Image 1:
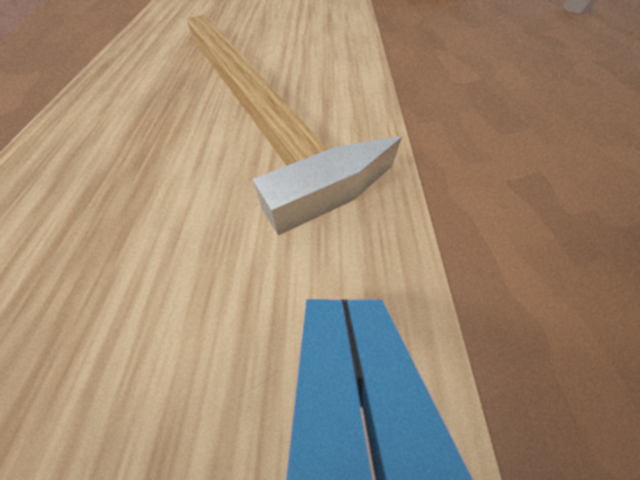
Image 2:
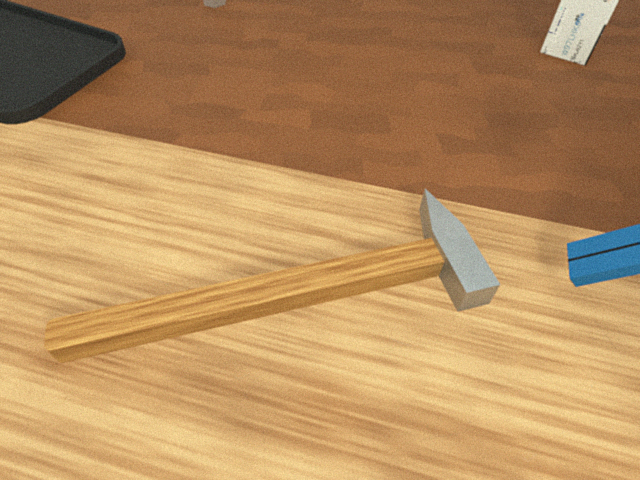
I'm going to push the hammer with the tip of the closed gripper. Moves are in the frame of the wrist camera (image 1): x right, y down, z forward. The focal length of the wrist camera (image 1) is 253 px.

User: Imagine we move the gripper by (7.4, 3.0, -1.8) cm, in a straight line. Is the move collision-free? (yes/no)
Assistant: yes
